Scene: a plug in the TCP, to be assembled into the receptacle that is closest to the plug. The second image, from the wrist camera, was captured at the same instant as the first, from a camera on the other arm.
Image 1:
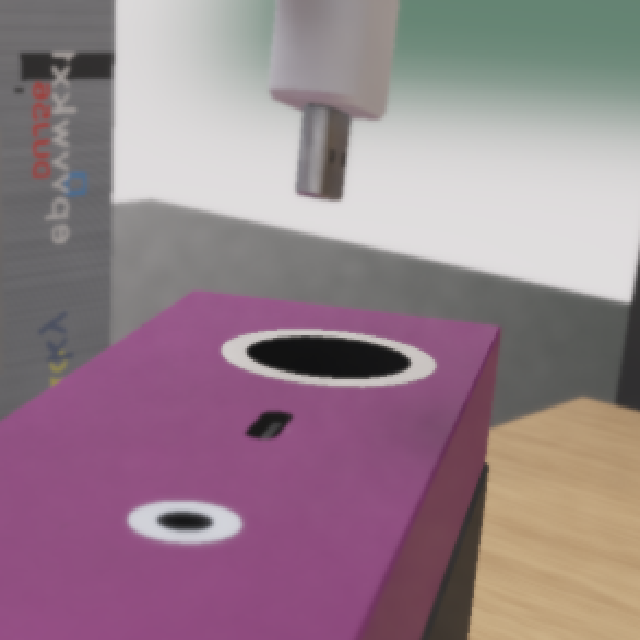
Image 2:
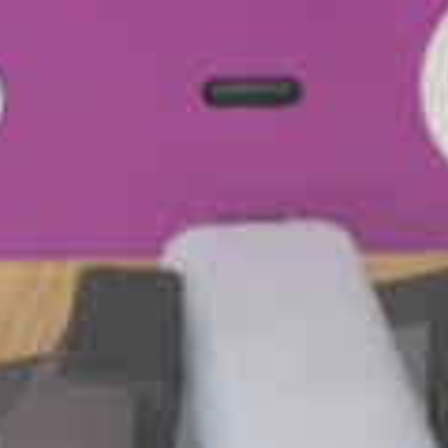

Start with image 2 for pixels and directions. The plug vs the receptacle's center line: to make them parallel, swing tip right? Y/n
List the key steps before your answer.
Tip at (245, 226)
30 mm back along its center line: (307, 417)
If it were straight, that would be at (226, 422)
The difference has a component of 80.1 px right
At about 14.84 px/mm, that's 80.1 / 14.84 = 5.4 mm
Its back end leans asin(5.4 / 30) = 10° that way, so its tip points left
=> Yes
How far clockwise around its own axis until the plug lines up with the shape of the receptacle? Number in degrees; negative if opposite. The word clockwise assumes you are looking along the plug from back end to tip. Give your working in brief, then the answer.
Across its tip, its midline runs from (192, 228) to (296, 223)
Matched to the receptacle, that would run from (192, 231) to (296, 220)
So it's rolled about 4° clockwise
=> -4
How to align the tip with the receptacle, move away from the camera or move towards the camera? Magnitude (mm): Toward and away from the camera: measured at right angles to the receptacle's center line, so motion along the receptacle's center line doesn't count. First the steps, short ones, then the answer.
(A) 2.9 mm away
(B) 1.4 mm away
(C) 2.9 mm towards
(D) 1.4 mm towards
Image 2: tip at (245, 226), receptacle at (252, 92)
Image 1: tip at (319, 198), receptacle at (269, 424)
Let g be the gap along the axis, d the offset away from image 2's camera, and s the offset to the right in image 2
s ≈ 0.5 mm
In image 2 it looks 10.4 mm out along the axis: 0.4 g + 0.92 d = 10.4
In image 1 it looks 18.5 mm out along the axis: 0.96 g - 0.1 d + 0.28 s = 18.5
Solving: g = 19.4 mm, d = 2.9 mm
=> C
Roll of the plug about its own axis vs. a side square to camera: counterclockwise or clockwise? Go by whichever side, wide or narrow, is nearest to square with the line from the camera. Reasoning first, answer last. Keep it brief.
Across its tip, its midline runs from (192, 228) to (296, 223)
Square to the camera, that would run from (195, 242) to (294, 209)
So it's rolled about 18° clockwise
=> Clockwise
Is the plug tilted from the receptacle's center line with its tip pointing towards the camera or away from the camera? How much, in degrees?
Away, 1 deg
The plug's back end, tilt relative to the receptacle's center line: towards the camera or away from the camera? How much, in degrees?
Towards, 1 deg
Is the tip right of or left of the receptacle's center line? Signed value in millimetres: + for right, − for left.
+0.5
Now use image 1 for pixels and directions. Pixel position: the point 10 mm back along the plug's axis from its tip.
(332, 70)
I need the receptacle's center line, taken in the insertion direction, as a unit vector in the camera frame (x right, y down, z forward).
[-0.07, 0.92, 0.39]
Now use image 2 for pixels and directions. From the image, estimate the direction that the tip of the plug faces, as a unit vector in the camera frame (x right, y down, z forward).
[-0.17, -0.34, 0.93]
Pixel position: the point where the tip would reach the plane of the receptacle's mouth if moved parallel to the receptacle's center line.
(254, 124)
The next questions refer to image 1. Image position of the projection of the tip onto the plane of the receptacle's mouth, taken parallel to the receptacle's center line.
(302, 428)
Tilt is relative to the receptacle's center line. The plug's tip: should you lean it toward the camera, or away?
away
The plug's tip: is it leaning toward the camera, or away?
toward
